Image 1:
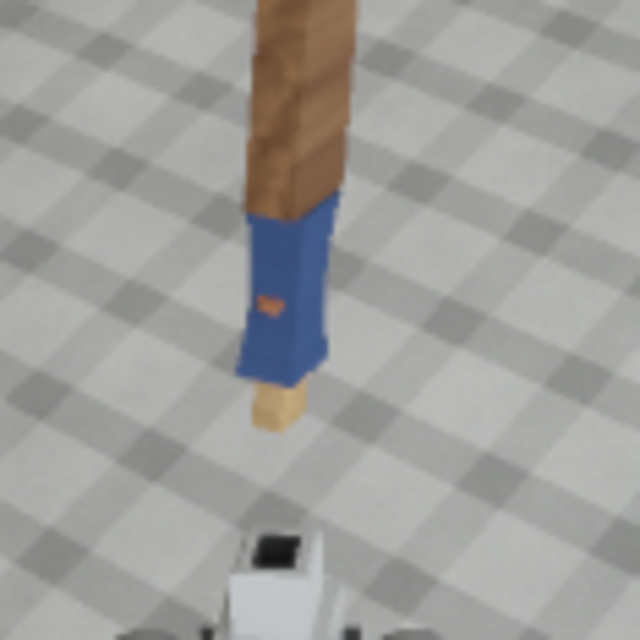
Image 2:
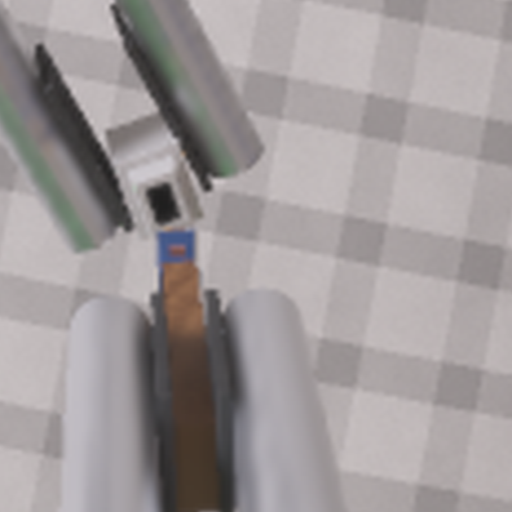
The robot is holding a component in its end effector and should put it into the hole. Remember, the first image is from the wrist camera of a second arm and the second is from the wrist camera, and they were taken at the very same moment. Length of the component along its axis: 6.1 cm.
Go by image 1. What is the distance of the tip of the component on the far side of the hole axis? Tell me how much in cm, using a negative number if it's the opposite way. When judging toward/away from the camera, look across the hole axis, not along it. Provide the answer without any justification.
+0.2
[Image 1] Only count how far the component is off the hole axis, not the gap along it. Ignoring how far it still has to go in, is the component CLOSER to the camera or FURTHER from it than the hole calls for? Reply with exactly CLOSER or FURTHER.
FURTHER
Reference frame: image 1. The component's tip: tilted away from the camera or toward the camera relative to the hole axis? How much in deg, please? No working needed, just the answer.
1° toward
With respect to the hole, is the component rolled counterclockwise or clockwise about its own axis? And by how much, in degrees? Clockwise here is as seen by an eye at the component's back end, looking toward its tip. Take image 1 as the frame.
Can't tell exactly from this view: probably between 34° clockwise and 3° clockwise. A closer look or another angle would help.
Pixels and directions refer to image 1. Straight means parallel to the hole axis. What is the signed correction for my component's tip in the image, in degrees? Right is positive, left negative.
5°
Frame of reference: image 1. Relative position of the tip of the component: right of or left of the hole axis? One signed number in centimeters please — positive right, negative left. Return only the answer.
0.0
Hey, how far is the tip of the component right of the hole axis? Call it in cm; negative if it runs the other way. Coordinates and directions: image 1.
0.0
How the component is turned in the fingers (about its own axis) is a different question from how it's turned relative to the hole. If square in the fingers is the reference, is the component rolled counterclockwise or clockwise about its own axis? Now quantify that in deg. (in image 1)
Unclear from this view: probably between 27° clockwise and 4° counterclockwise. I'd look again from closer, or from another side.
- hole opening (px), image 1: (276, 551)
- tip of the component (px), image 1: (278, 419)
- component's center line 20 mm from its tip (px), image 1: (295, 182)
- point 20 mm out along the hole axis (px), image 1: (271, 325)
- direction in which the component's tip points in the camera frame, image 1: [-0.06, 0.90, 0.44]
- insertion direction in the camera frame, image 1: [0.03, 0.89, 0.46]
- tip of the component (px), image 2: (175, 243)
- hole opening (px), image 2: (163, 203)
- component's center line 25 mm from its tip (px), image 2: (182, 322)
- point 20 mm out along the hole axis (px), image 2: (178, 251)
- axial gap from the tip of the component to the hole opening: 1.1 cm
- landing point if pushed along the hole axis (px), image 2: (167, 217)
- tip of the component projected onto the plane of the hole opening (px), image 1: (280, 539)
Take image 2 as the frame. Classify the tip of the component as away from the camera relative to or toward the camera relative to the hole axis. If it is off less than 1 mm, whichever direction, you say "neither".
away
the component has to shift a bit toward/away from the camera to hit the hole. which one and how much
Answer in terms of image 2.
toward, 2 mm
